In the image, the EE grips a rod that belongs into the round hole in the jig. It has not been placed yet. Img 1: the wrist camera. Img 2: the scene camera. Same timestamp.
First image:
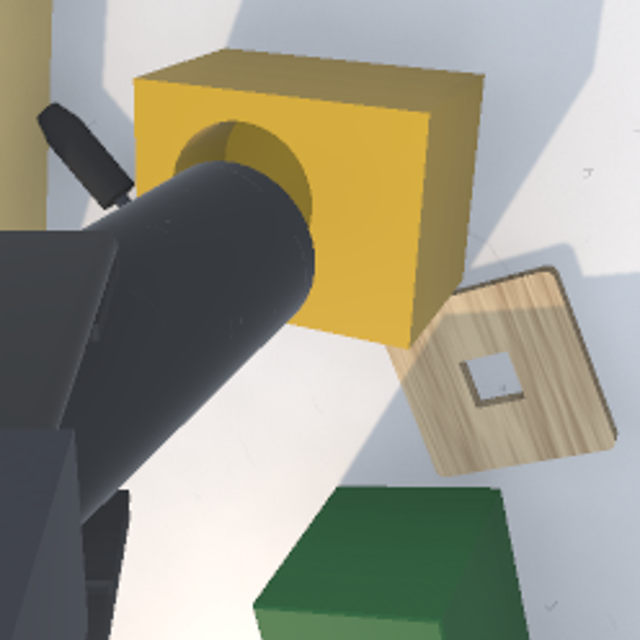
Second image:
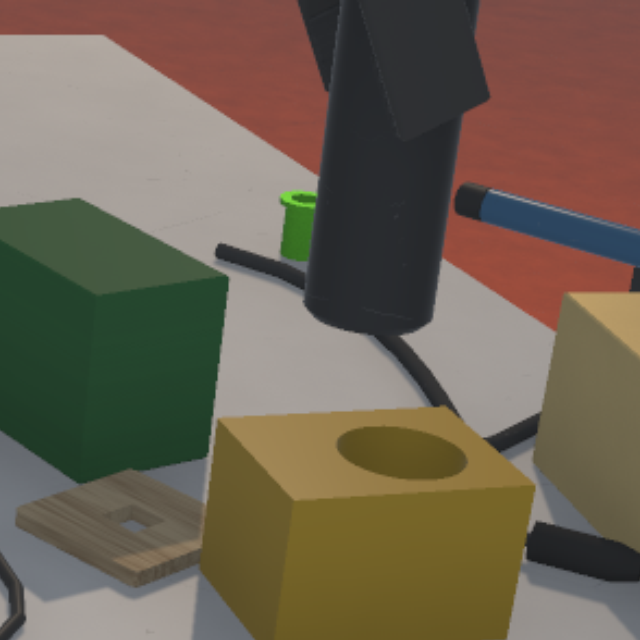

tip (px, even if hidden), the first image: [236, 245]
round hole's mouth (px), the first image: [240, 198]
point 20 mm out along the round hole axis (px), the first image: [193, 226]
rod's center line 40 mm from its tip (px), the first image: [103, 346]
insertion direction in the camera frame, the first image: [0.44, -0.34, 0.83]
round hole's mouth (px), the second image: [401, 452]
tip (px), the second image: [366, 317]
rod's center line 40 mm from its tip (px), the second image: [390, 147]
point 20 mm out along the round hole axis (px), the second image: [414, 376]
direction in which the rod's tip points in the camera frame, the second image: [-0.09, 0.91, 0.40]
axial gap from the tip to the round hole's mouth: 37.6 mm
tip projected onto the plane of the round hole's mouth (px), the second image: [344, 465]
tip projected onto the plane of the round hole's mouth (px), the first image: [320, 186]
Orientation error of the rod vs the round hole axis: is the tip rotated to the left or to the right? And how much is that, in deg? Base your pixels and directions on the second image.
right, 0.7°
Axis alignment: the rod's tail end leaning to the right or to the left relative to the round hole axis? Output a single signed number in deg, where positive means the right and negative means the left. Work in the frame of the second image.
-0.7
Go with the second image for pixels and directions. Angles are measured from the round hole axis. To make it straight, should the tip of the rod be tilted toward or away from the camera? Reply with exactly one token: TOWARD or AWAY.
AWAY
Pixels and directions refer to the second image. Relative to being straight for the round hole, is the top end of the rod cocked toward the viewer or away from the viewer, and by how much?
Away from the viewer, 2.1°
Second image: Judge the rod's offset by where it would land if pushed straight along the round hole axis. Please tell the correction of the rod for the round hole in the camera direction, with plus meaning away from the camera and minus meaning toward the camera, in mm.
+12.9 mm
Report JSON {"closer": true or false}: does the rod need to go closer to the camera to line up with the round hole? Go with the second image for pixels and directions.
{"closer": false}
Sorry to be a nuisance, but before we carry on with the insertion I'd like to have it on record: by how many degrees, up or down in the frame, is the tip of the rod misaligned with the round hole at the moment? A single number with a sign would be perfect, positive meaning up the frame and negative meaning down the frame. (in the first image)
+2.2°
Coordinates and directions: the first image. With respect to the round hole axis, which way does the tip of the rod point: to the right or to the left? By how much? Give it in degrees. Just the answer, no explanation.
right, 0.4°
